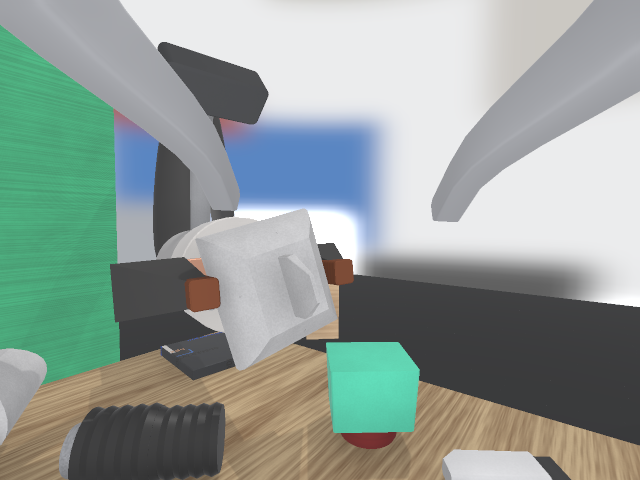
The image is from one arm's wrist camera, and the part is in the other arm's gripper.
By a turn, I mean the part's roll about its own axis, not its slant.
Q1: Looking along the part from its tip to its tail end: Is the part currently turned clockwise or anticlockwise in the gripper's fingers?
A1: anticlockwise
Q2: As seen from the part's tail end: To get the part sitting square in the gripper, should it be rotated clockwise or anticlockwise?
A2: anticlockwise
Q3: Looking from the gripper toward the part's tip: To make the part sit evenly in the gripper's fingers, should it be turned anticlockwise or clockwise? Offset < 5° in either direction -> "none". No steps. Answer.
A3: anticlockwise
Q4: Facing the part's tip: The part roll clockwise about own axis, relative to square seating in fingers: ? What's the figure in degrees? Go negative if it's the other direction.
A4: -12
